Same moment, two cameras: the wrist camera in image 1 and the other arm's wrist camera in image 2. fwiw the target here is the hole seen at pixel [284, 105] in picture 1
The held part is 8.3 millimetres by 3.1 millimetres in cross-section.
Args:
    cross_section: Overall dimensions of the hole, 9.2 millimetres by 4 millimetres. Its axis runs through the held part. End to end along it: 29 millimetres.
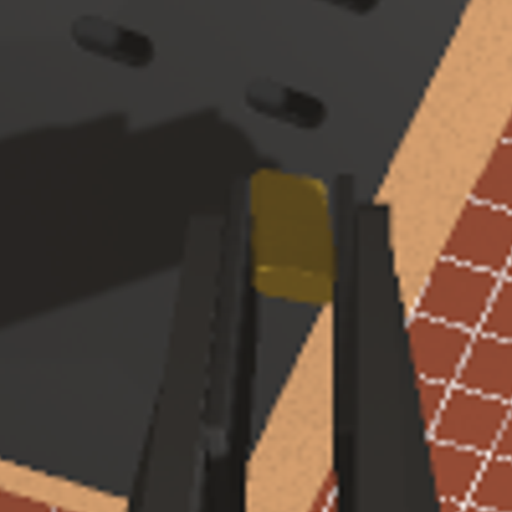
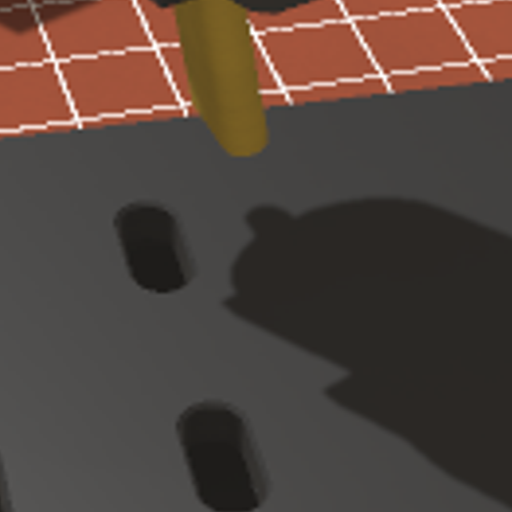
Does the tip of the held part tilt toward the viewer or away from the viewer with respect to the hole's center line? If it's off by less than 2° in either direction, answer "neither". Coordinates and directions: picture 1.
Away
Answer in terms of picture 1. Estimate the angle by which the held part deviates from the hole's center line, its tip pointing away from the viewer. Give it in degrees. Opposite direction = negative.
+10
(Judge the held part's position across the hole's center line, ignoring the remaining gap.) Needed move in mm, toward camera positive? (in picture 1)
6 mm
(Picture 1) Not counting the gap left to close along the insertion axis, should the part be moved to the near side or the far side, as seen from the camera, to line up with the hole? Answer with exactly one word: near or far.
near
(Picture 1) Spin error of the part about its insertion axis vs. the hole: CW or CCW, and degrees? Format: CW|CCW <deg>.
CCW 10
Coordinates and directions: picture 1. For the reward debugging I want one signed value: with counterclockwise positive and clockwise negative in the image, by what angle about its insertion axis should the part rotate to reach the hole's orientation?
-10°
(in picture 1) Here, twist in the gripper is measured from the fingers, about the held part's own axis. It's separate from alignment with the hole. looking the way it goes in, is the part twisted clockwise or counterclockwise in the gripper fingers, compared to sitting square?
clockwise
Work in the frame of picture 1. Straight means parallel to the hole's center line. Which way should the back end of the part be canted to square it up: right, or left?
It should be canted left.
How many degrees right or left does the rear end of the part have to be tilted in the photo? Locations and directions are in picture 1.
2° left.
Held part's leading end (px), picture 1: (287, 187)
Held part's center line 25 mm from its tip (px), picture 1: (295, 269)
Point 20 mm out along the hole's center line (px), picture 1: (282, 190)
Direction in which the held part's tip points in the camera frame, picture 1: [-0.10, -0.35, 0.93]
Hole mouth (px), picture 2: (155, 245)
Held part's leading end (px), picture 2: (230, 121)
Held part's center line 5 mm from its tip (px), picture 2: (219, 62)
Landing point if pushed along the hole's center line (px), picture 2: (227, 211)
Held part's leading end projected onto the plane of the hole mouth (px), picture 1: (287, 155)
